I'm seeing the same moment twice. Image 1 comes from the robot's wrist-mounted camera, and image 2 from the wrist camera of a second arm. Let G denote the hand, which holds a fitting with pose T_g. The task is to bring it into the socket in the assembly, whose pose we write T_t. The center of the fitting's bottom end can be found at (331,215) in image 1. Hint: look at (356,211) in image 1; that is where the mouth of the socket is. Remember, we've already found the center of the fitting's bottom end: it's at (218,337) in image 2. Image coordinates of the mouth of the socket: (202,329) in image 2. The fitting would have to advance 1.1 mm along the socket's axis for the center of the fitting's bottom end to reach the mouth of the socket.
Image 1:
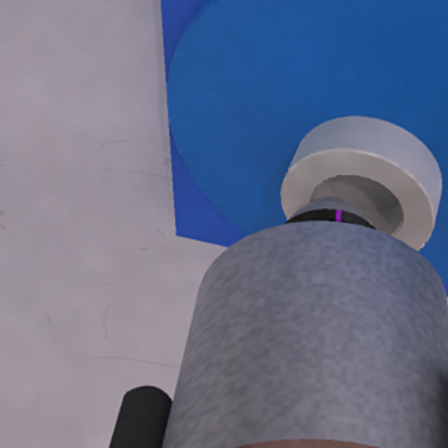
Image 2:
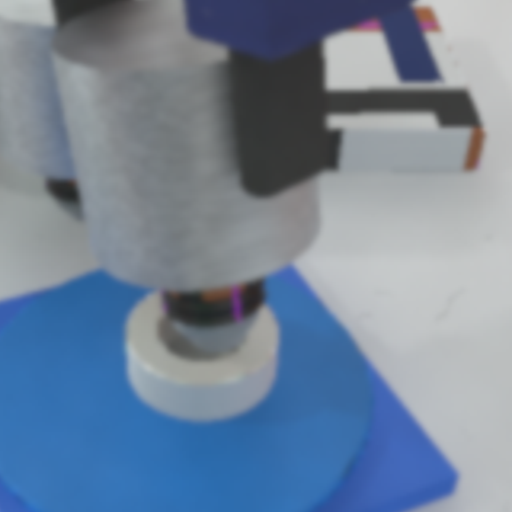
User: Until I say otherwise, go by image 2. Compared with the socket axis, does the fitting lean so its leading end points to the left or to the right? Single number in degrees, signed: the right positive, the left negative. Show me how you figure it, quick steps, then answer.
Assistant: Leading end at (218,337)
50 mm back along its center line: (188,95)
If it were straight, that would be at (225,115)
The difference has a component of 37.7 px to the left
At about 6.02 px/mm, that's 37.7 / 6.02 = 6.3 mm
Its back end leans asin(6.3 / 50) = 7° that way, so its leading end points to the right
Final answer: 7

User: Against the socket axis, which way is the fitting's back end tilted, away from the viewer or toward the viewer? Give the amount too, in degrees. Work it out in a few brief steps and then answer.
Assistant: If it were straight, the fitting would be seen about 46° from end-on
It's seen about 56° from end-on
Its back end leans 56 - 46 = 10° away from the viewer, so its leading end points toward the viewer
Final answer: 10° away

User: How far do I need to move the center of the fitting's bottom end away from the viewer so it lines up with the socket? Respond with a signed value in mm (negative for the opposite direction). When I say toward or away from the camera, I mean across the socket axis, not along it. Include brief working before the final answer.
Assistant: Image 2: leading end at (218,337), socket at (202,329)
Image 1: leading end at (331,215), socket at (356,211)
Let g be the gap along the axis, d the offset away from image 2's camera, and s the offset to the right in image 2
s ≈ 3.3 mm
In image 2 it looks -1.7 mm out along the axis: 0.73 g + 0.68 d - 0.01 s = -1.7
In image 1 it looks -4.5 mm across the axis (right is positive): 0.95 d - 0.31 s = -4.5
Solving: g = 1.1 mm, d = -3.7 mm
Final answer: 3.7

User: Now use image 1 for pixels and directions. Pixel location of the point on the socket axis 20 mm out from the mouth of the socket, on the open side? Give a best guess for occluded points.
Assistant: (331,288)

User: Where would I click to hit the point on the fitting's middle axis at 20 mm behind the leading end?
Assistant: (325,292)

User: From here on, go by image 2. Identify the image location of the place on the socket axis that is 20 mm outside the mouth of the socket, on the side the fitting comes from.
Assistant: (203,250)

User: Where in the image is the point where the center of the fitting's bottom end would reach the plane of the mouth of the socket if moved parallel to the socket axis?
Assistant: (218,341)

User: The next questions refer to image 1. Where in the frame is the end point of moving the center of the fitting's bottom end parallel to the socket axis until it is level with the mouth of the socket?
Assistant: (332,211)
